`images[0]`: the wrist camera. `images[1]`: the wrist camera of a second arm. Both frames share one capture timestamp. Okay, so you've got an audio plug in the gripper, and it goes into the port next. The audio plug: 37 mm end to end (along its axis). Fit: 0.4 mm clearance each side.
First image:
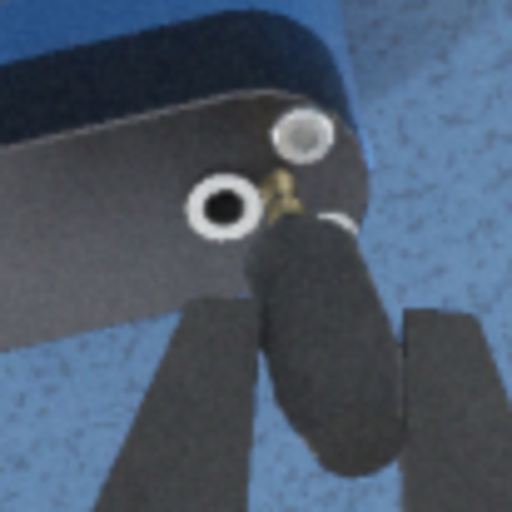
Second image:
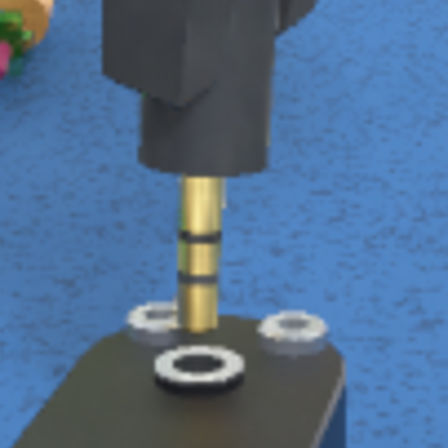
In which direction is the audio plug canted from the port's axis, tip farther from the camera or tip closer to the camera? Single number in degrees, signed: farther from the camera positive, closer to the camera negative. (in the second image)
-4

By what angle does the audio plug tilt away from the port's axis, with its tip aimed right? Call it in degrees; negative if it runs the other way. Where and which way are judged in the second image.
-3

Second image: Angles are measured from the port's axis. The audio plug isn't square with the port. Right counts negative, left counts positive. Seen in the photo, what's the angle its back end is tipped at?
-3°

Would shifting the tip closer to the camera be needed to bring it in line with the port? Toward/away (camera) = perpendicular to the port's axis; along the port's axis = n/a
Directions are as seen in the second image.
yes

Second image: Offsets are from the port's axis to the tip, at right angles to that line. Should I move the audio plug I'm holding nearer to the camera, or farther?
I should move it nearer.
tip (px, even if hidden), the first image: (276, 185)
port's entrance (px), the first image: (224, 208)
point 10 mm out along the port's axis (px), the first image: (229, 264)
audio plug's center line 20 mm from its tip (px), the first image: (316, 306)
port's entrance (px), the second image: (198, 364)
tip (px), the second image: (196, 329)
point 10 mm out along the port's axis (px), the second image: (197, 245)
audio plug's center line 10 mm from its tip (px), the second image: (201, 211)
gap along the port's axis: 0.7 mm
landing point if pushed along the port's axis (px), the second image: (196, 337)
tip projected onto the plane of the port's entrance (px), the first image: (276, 181)
